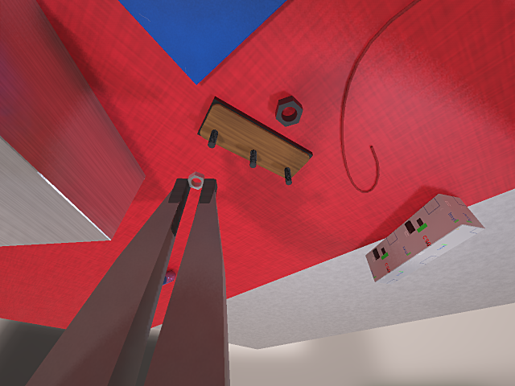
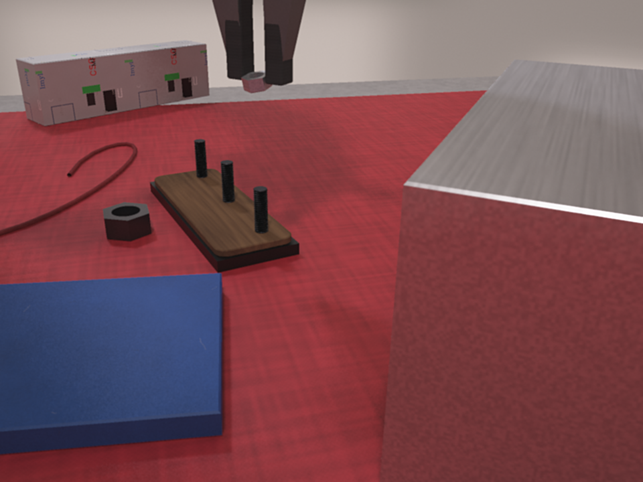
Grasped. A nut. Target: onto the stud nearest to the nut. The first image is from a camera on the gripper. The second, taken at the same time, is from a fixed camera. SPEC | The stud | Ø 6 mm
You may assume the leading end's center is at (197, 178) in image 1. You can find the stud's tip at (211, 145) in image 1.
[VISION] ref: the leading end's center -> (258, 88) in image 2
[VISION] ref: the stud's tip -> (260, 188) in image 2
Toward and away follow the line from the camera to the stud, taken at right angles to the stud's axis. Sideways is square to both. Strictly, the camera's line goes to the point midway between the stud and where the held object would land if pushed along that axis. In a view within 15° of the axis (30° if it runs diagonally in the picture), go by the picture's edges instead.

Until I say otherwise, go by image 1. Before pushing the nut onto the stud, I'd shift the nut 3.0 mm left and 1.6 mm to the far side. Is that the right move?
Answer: Not yet. That move goes the wrong way. Swing the nut's rear end 12 degrees to the far side, pivoting on its leading end. Move the nut 3.0 mm right and 1.6 mm to the far side. Then push it straight on.
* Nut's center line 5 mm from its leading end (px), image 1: (196, 182)
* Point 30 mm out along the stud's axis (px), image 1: (204, 169)
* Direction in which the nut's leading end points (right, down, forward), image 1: [-0.08, -0.58, 0.81]
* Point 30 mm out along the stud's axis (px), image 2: (258, 116)
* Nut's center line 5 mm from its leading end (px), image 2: (255, 75)
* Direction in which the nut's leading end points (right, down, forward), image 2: [0.16, 0.84, 0.53]
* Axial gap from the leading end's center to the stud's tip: 41.7 mm
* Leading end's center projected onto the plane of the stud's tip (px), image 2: (261, 191)
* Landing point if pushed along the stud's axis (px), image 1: (208, 142)
